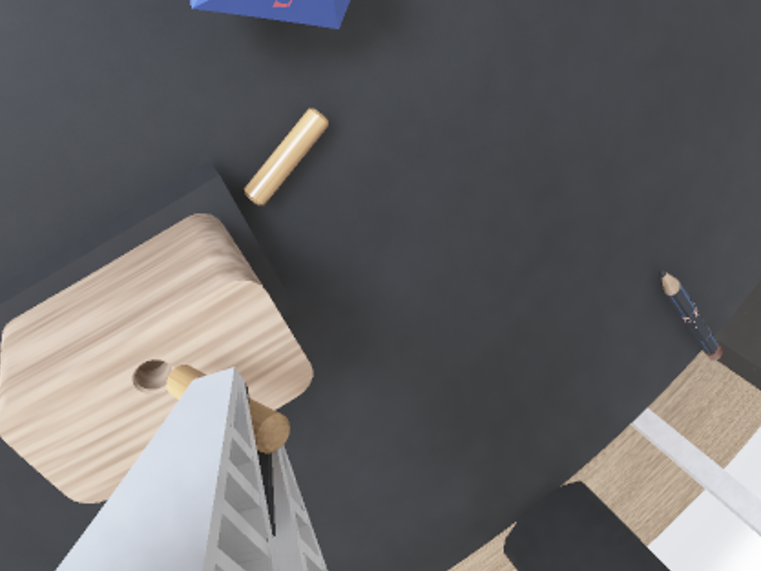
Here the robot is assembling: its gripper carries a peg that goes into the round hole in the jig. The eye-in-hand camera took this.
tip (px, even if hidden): (179, 379)
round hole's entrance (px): (154, 377)
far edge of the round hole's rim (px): (159, 390)
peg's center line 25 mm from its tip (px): (258, 425)
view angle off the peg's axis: 38 deg
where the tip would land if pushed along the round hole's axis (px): (170, 352)
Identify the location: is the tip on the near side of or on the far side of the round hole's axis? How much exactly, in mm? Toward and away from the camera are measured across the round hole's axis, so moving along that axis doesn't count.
near side, 5.5 mm
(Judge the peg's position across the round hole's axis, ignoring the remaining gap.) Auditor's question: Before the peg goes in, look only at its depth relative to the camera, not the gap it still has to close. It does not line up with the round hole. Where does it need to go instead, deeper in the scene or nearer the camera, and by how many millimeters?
Deeper in the scene, 5.5 mm
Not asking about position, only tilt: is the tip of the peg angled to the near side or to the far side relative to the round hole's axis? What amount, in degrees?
far side, 11 deg
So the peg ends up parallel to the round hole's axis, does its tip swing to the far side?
no
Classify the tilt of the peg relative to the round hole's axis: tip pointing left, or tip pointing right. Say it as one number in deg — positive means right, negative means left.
-23
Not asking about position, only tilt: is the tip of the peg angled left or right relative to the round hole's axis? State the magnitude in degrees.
left, 23 deg
